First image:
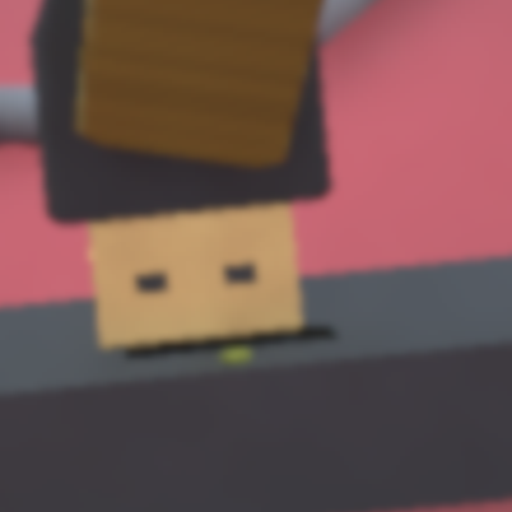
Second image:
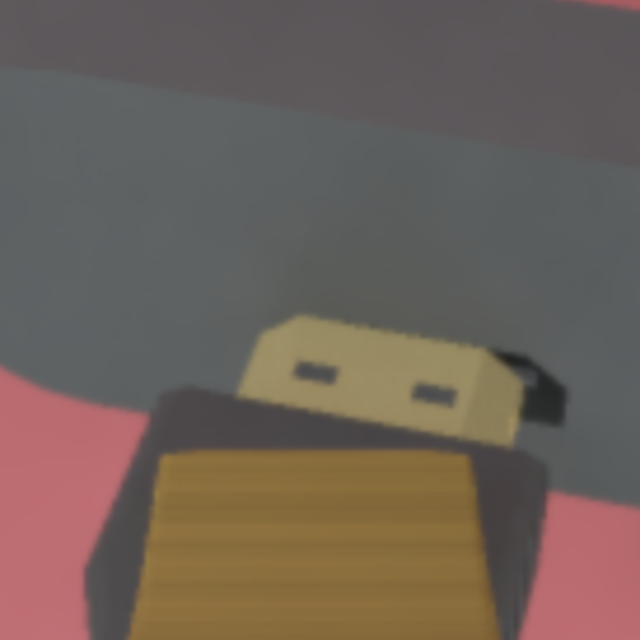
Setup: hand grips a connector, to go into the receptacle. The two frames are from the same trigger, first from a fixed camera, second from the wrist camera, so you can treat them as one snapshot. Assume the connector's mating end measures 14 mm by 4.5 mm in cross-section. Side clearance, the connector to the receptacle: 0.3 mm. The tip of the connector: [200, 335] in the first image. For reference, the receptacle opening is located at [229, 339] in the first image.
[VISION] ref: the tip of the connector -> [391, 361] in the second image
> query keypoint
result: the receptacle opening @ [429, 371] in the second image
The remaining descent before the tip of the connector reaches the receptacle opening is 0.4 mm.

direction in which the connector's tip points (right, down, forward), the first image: [0.09, 1.00, 0.00]
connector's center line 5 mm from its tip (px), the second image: [369, 425]
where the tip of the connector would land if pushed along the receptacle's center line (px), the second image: [393, 356]
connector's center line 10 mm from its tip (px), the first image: [186, 192]

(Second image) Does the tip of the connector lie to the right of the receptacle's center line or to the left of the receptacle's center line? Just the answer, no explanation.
left

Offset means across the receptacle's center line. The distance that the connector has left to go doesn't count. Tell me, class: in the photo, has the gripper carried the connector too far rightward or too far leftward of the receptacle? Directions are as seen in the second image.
It has carried it too far leftward.
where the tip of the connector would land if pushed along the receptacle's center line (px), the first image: [200, 340]

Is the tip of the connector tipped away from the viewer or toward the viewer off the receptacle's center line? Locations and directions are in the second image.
away

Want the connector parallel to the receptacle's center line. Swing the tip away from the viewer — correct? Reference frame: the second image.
no

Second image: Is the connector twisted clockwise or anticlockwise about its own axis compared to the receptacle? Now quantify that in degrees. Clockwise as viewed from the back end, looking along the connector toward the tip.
0 degrees
